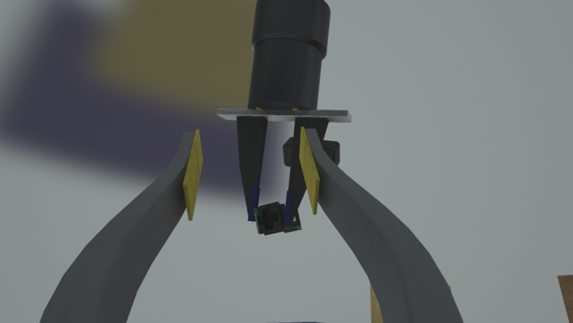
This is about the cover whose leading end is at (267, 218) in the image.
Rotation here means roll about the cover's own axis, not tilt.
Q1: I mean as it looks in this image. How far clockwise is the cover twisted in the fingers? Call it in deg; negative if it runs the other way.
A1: -18.6

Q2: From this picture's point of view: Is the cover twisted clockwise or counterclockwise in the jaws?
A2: Counterclockwise

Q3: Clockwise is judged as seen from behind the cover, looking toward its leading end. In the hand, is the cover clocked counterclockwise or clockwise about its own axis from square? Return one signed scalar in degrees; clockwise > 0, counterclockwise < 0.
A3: 18.6

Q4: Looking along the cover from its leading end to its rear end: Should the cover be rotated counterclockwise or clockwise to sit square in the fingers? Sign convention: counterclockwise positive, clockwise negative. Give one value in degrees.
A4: -18.6
